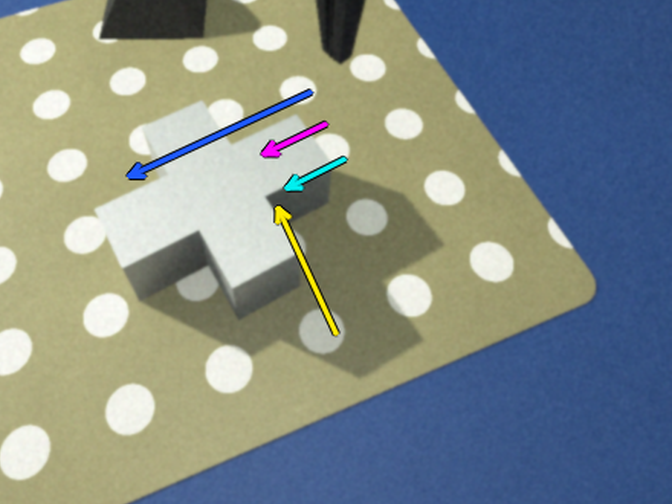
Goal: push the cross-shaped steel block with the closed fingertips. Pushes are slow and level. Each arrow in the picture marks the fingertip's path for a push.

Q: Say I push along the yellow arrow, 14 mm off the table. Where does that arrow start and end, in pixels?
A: From (335, 333) to (278, 208)

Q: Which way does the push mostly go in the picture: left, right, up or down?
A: up

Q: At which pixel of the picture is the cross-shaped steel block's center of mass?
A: (219, 205)

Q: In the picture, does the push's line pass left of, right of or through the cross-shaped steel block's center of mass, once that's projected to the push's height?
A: Right of it

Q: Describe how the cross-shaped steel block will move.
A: It slides, and turns counterclockwise by about 20° (seen from above).
